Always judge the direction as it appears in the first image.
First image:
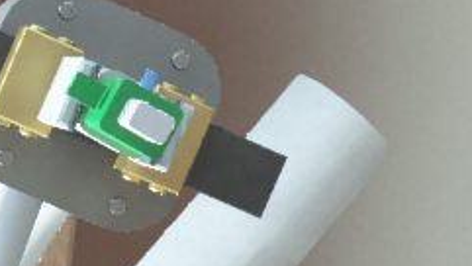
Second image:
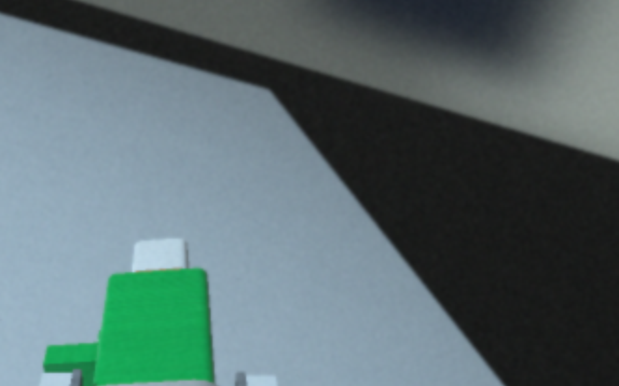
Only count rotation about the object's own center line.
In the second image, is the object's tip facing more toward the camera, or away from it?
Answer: Away

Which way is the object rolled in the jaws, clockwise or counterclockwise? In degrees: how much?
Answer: 6 degrees clockwise
